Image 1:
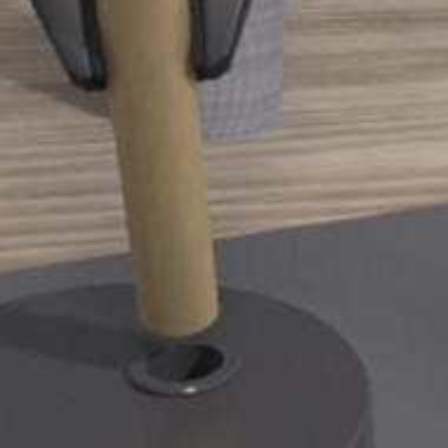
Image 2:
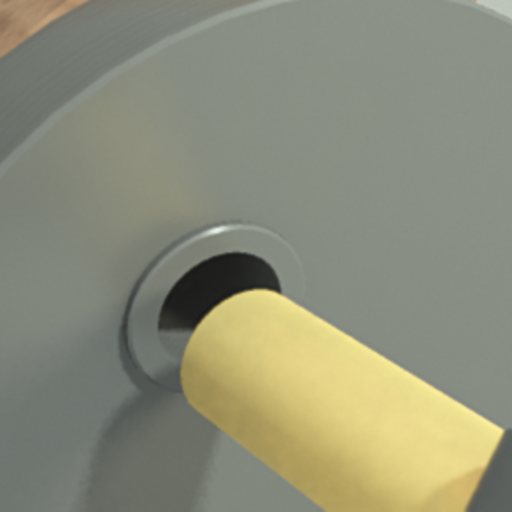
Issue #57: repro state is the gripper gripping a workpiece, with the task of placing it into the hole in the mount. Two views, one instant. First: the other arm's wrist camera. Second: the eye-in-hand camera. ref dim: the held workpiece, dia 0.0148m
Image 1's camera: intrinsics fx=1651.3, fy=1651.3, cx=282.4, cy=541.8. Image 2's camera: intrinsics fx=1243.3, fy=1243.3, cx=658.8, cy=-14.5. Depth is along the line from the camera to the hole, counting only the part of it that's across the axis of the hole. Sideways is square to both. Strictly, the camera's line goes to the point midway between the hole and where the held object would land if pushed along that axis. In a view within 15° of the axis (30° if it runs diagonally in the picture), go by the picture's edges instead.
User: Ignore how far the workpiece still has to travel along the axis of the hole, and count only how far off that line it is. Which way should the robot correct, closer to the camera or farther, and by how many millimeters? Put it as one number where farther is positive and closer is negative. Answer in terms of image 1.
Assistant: -1.4 mm
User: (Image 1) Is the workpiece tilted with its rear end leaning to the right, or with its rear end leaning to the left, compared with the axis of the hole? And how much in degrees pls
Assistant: Right, 1 degree
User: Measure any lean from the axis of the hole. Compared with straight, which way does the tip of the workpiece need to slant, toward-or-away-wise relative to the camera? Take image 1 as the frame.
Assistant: Toward the camera
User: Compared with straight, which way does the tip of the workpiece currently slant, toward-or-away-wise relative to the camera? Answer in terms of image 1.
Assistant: Away from the camera
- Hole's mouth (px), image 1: (184, 362)
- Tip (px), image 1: (178, 313)
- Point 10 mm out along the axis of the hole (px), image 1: (178, 314)
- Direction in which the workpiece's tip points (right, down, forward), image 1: [0.06, 0.74, 0.67]
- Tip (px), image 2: (243, 353)
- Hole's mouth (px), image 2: (221, 311)
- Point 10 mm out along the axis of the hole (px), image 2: (256, 348)
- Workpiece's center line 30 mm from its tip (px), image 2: (403, 464)
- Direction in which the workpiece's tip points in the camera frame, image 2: [-0.74, -0.17, 0.65]
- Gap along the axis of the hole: 0.97 cm
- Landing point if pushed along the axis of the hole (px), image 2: (210, 316)
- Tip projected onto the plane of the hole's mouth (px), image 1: (184, 358)
